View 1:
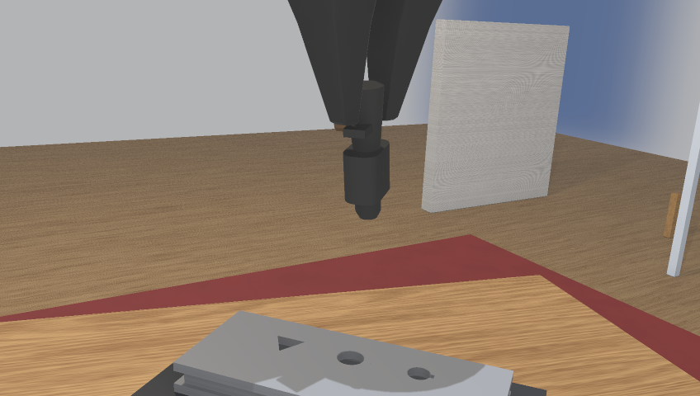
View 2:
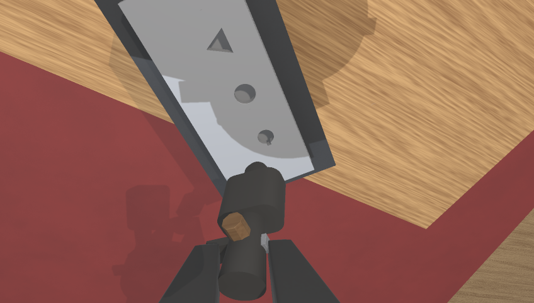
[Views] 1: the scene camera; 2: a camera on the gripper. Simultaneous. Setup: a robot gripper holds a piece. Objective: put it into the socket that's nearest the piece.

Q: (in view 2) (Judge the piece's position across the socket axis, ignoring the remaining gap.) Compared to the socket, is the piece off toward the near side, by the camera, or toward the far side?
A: Toward the far side, 3.1 mm.
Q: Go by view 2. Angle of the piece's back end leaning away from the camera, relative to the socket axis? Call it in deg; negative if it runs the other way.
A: 2
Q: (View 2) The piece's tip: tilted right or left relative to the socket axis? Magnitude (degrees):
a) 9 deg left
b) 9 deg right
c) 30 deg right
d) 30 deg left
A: b
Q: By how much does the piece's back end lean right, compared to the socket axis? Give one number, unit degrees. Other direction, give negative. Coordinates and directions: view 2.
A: -9
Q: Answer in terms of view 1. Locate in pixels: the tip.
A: (368, 215)
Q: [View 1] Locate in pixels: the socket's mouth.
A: (350, 357)
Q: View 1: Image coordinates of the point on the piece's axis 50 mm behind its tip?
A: (364, 85)
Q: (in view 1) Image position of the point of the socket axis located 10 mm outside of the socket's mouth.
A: (351, 335)
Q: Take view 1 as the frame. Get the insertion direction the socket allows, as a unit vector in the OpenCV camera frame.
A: [-0.04, 0.96, 0.27]
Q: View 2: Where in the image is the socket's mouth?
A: (245, 94)
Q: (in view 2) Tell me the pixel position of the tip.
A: (258, 168)
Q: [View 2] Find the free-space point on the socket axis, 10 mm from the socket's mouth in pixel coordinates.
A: (245, 102)
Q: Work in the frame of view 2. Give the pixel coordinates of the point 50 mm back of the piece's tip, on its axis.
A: (241, 286)
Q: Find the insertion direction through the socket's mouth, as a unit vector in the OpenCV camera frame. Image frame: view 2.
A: [-0.09, -0.56, 0.82]
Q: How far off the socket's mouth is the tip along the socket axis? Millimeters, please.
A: 60.0 mm
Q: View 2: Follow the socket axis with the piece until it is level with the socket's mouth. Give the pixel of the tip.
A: (250, 99)
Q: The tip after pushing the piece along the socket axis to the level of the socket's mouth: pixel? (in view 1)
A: (360, 358)
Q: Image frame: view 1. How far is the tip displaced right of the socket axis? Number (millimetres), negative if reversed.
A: 4.0
